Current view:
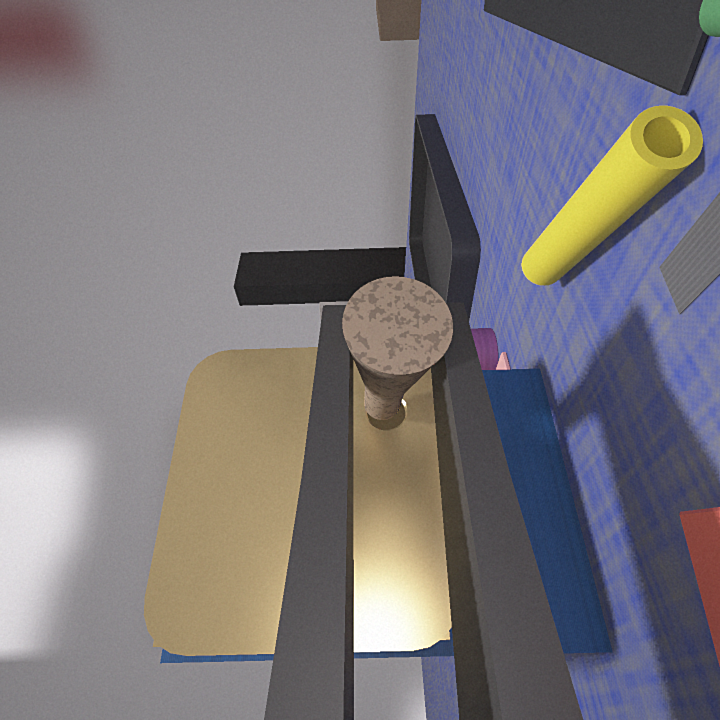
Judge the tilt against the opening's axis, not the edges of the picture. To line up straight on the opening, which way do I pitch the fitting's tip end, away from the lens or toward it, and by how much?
Toward the lens, 7°
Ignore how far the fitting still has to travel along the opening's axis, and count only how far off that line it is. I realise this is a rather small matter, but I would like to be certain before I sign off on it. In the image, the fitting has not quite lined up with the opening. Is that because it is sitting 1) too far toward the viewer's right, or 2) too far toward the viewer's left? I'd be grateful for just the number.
2
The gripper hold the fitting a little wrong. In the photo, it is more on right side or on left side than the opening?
Left side
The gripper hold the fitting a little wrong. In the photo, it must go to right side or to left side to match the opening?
Right side
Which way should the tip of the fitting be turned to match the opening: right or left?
Right
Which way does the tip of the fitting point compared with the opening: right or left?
Left
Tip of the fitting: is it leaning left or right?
Left.
